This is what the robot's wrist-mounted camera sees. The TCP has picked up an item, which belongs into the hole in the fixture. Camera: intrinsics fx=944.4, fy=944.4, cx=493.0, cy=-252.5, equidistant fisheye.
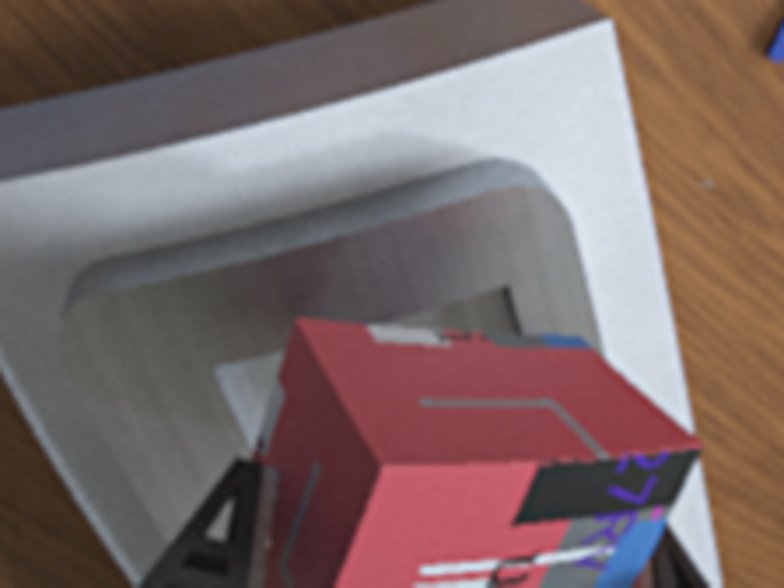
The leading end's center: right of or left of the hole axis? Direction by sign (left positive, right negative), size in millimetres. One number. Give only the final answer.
0.6

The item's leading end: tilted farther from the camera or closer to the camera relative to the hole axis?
Closer

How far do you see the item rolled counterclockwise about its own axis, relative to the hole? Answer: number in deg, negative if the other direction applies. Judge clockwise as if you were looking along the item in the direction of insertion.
-33

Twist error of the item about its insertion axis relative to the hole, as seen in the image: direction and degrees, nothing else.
clockwise 33°

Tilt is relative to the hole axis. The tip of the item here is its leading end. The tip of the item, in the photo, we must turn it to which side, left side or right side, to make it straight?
right

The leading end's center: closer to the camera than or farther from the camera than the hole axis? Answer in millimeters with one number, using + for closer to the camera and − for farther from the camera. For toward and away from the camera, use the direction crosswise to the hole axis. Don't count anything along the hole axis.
15.6

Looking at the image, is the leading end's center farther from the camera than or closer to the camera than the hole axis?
Closer

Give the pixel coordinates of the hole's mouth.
(402, 435)

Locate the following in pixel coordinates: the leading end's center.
(402, 451)

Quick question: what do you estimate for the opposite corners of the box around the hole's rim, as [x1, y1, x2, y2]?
[212, 284, 566, 555]

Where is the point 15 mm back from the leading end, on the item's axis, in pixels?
(459, 535)

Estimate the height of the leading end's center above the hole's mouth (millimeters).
20.2

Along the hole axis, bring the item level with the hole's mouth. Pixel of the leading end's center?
(372, 355)

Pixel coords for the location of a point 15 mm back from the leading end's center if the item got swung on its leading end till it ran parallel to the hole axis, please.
(431, 540)
